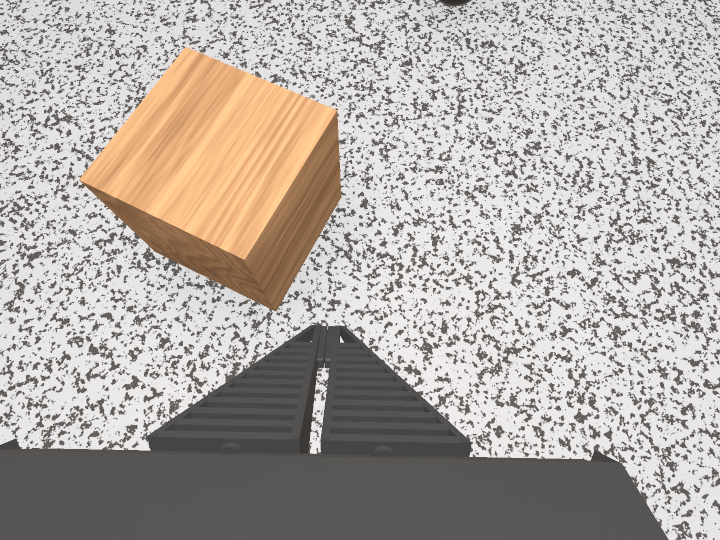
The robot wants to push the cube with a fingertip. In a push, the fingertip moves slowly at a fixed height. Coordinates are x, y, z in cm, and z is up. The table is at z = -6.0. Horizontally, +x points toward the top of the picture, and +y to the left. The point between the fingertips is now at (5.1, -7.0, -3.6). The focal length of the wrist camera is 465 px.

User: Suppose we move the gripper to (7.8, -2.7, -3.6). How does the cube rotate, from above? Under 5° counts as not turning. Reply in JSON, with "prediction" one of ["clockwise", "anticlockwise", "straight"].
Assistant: {"prediction": "clockwise"}
